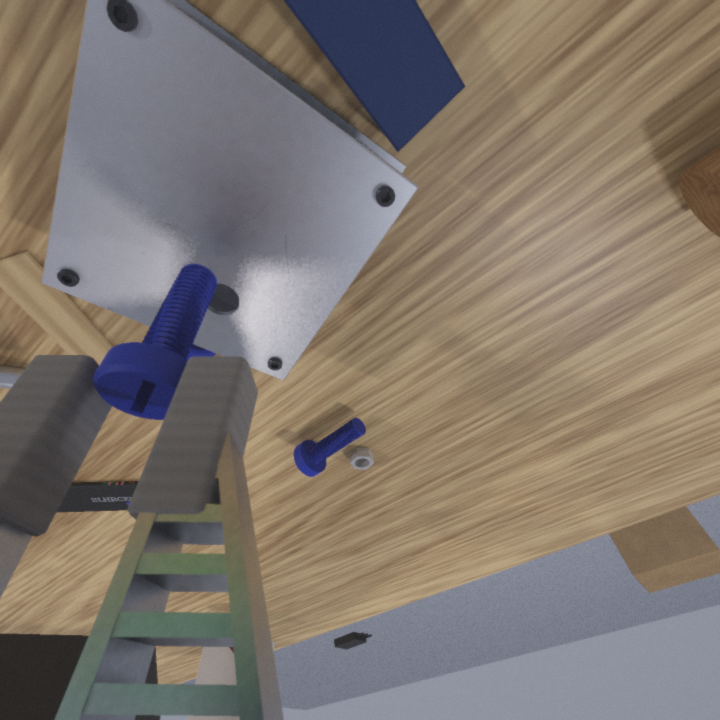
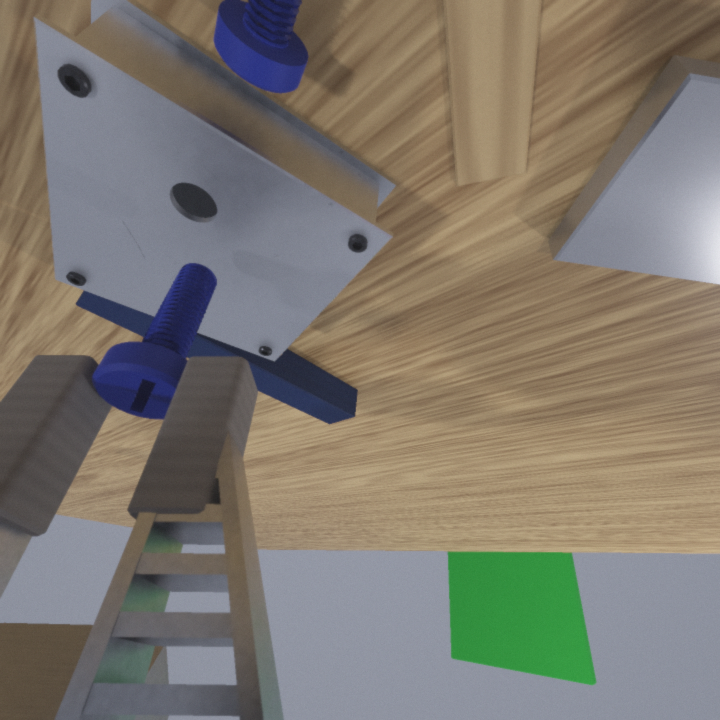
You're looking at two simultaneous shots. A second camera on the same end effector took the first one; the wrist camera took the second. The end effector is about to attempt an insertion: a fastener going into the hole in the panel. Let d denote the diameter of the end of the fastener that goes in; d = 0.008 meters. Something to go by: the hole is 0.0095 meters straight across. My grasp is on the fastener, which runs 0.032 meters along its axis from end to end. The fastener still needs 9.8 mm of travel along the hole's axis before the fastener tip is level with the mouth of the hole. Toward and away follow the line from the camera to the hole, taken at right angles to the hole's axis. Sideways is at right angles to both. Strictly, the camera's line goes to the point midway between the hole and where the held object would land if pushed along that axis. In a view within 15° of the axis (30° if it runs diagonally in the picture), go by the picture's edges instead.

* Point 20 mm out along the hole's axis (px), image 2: [158, 273]
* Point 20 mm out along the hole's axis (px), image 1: [200, 347]
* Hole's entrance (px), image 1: [220, 299]
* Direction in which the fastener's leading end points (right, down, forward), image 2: [0.01, -0.75, 0.66]
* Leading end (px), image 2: [199, 277]
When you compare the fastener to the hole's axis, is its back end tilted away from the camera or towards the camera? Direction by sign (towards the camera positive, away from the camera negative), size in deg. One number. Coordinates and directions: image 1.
-10
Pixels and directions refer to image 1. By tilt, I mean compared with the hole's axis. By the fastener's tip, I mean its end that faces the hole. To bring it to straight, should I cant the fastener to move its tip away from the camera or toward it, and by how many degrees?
Tip away from the camera, 10°
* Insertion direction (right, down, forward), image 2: [0.08, -0.85, 0.53]
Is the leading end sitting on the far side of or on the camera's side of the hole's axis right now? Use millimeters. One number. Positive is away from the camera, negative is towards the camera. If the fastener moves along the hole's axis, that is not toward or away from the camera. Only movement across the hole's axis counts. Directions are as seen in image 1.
-9
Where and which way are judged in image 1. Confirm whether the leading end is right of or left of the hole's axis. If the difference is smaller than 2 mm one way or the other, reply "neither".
Left
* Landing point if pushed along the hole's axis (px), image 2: [211, 246]
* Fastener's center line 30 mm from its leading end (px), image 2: [147, 386]
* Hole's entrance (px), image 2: [193, 203]
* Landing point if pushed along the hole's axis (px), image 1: [209, 258]
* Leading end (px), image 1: [199, 277]
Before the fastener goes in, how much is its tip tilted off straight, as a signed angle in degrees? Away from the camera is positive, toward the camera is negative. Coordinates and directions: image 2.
+10°
